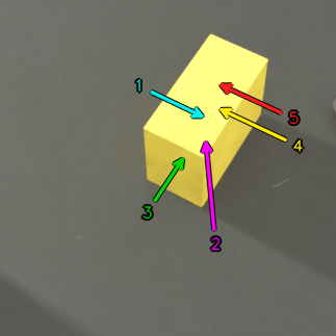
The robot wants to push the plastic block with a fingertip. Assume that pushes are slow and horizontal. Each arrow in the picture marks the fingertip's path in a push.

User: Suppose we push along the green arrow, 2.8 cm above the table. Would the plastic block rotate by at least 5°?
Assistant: No.
